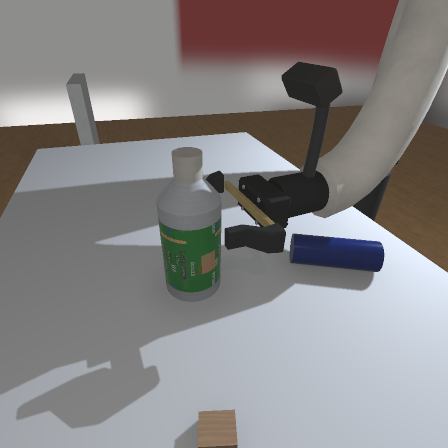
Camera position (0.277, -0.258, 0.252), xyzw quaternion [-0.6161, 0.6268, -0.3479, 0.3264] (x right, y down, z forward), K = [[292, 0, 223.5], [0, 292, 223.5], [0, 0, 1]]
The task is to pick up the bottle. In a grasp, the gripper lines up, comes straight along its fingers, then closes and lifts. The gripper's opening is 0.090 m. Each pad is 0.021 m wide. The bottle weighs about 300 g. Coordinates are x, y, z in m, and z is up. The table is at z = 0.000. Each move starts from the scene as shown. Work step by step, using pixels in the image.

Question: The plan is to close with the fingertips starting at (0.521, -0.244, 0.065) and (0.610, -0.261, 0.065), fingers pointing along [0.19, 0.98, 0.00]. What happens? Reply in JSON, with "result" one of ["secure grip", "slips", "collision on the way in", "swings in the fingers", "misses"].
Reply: Open fingertips: (201, 247) and (216, 205)
Their height above the table: 0.065 m
Way in: a finger hits the bottle at (215, 242).
Answer: {"result": "collision on the way in"}

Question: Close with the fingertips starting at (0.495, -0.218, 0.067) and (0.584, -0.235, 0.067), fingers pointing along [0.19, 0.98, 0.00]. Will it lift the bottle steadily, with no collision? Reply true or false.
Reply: Open fingertips: (173, 261) and (195, 214)
Their height above the table: 0.067 m
Way in: clear.
The fingers overlap it by 0.039 m from their tips.
Width at the pads: 0.064 m
Once gripped, the pads press on it head-on.
Weight: about 300 g
Center of mass: (191, 237)
The pads can hold that.
Answer: true

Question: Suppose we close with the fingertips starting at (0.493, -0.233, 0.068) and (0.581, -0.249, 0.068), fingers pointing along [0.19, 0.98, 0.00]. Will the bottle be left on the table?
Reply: Open fingertips: (187, 262) and (207, 215)
Their height above the table: 0.068 m
Way in: clear.
The fingers overlap it by 0.025 m from their tips.
Width at the pads: 0.062 m
Once gripped, the pads press on it about 15° from head-on.
Weight: about 300 g
Center of mass: (191, 237)
The pads can hold that.
Answer: No
